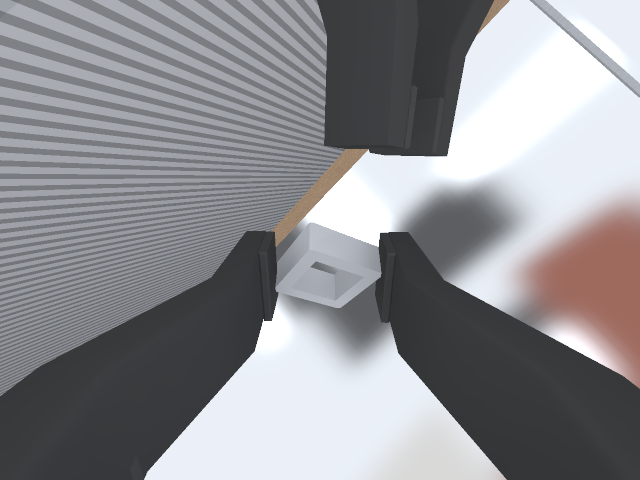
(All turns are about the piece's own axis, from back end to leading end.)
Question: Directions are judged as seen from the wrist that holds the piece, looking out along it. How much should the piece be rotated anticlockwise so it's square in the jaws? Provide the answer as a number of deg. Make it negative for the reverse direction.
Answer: 30
